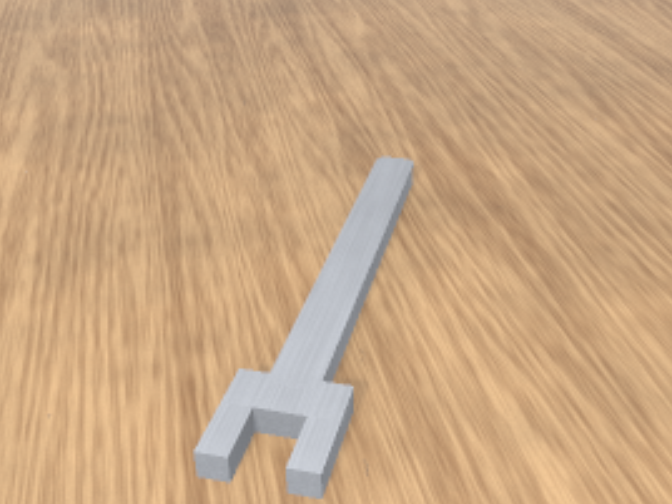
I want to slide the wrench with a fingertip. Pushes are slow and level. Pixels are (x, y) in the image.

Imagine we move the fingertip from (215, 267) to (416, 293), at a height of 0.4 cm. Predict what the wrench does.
It slides, and turns clockwise by about 15° (seen from above).
